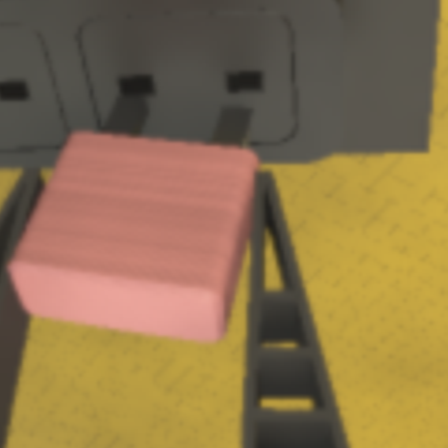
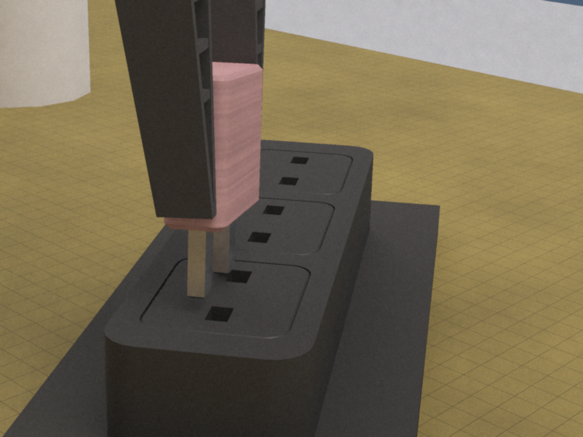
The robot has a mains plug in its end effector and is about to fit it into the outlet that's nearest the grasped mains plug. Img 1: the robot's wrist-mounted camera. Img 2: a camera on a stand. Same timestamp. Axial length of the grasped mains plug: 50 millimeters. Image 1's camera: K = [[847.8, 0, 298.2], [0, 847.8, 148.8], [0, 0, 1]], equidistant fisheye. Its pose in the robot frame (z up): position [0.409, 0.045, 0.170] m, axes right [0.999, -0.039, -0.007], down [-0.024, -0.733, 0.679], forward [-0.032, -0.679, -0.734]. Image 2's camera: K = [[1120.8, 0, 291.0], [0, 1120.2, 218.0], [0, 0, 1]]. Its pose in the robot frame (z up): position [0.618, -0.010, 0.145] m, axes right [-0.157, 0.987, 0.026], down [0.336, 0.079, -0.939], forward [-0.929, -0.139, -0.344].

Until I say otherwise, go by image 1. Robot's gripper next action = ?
Swing the mains plug's rear end 8° to the right and 3° nearer to the camera, pivoting on its leading end. Twist it 2° anticlockwise, as seen from its rear end. Shift the mains plug 5 mm nearer to the camera. Then guide it straight in.

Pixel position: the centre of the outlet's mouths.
[190, 83]

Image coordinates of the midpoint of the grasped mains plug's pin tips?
[185, 107]

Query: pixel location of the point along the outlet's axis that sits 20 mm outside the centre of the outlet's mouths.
[178, 151]

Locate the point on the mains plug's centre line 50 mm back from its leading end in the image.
[114, 307]

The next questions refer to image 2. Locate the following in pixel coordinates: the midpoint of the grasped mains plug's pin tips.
[212, 282]

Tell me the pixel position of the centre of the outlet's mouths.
[229, 294]

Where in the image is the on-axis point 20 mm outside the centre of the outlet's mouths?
[230, 214]

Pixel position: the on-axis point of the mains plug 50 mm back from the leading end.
[217, 68]

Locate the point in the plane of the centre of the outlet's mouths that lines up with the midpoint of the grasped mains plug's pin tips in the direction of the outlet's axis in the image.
[212, 290]

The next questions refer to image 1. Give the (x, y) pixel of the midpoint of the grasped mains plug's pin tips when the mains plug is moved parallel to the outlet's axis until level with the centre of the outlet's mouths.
[186, 101]

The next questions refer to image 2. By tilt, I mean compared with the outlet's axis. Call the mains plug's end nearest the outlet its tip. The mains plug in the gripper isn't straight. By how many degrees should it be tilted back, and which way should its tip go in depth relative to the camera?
8°, tip away from the camera

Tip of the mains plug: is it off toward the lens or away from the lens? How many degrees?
Toward the lens, 8°
